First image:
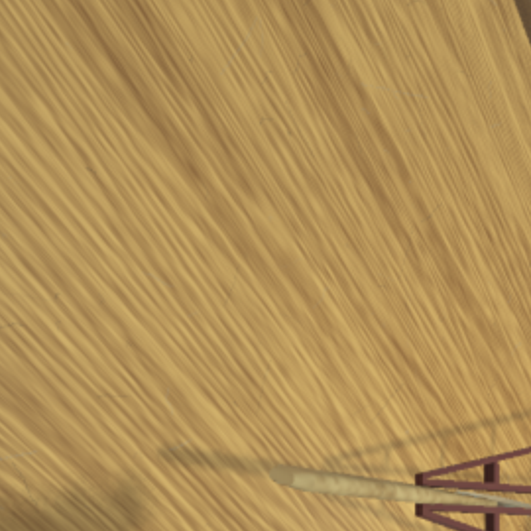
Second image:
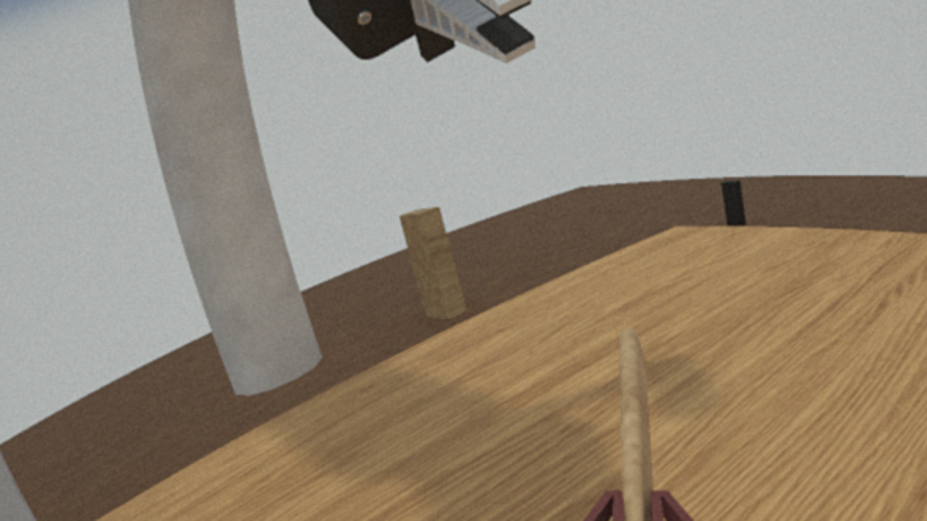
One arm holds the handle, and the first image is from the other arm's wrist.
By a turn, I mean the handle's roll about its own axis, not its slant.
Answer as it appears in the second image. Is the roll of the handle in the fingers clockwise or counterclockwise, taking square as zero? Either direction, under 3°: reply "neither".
counterclockwise
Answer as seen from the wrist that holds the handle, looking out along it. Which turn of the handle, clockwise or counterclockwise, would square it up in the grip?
clockwise
